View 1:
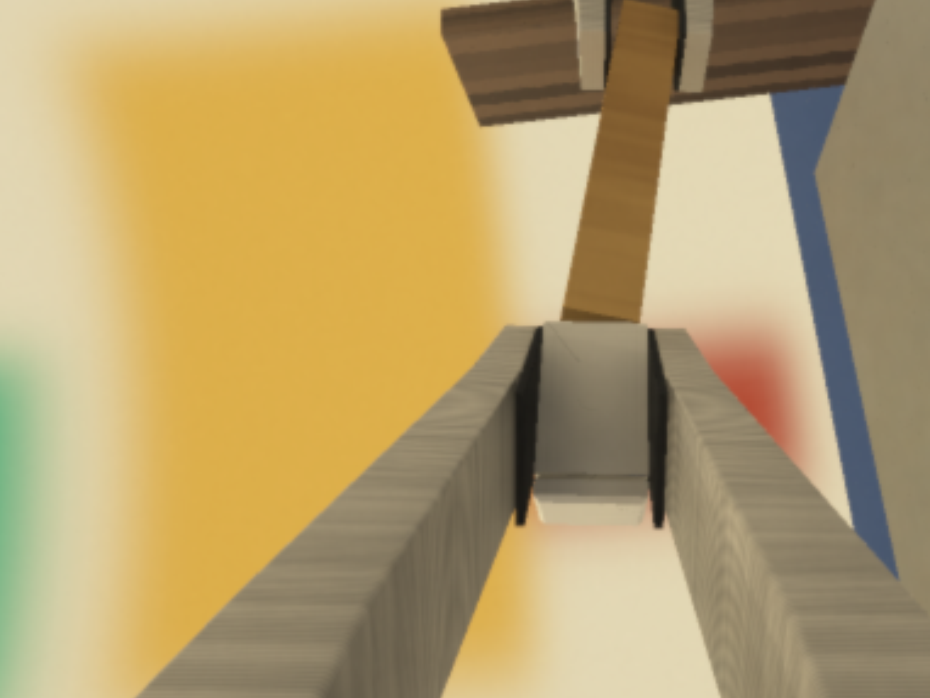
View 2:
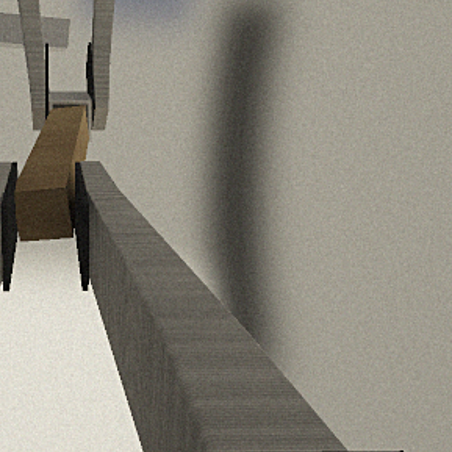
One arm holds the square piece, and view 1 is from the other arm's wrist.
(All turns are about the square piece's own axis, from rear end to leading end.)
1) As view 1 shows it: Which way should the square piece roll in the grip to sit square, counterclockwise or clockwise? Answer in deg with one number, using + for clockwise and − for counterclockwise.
-8
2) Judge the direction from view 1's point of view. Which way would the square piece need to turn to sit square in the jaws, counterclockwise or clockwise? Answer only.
counterclockwise
